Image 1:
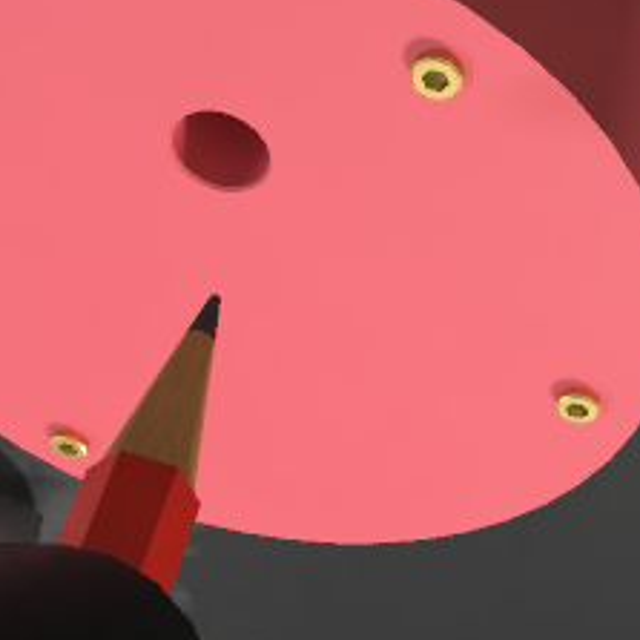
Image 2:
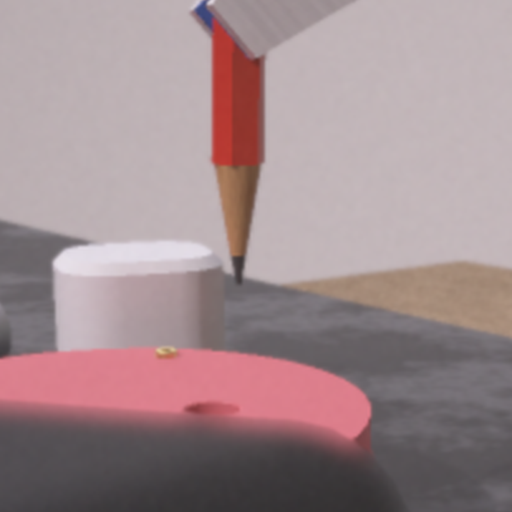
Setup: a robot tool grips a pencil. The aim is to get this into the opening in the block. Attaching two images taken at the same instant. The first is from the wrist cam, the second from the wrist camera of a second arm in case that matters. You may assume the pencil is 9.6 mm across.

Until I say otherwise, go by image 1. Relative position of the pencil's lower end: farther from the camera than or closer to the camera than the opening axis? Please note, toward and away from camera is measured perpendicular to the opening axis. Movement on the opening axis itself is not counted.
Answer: Closer
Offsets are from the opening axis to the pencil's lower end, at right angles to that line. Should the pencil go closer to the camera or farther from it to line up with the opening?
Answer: Farther
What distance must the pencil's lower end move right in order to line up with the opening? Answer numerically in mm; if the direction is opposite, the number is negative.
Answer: -5
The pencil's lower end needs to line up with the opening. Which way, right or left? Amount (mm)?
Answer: Left, 5 mm
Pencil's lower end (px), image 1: (215, 297)
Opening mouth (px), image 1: (219, 152)
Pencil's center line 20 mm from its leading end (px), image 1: (147, 476)
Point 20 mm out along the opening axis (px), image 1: (161, 292)
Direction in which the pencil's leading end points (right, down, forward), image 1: [0.20, -0.75, 0.63]
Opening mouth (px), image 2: (212, 408)
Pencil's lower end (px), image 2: (238, 284)
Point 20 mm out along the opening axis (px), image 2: (208, 301)
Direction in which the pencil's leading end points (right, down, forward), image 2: [-0.03, 0.99, 0.16]
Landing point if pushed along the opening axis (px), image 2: (242, 418)
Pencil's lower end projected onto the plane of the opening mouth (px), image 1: (283, 120)
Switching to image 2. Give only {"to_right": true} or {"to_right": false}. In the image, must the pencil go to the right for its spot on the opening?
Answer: {"to_right": false}
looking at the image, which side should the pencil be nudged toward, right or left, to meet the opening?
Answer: left
